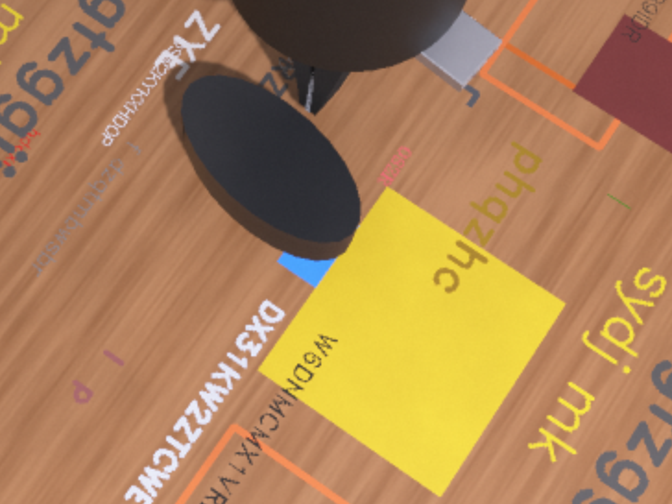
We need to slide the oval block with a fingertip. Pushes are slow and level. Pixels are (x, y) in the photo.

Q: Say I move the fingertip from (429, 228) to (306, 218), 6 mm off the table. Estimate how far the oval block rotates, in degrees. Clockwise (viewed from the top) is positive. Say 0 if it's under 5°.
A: 19
